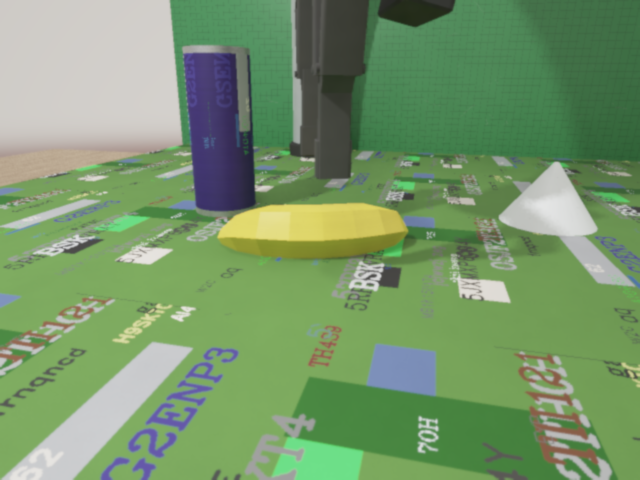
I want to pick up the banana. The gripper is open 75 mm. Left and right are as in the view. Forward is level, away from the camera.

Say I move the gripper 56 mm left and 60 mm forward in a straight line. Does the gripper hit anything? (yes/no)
yes
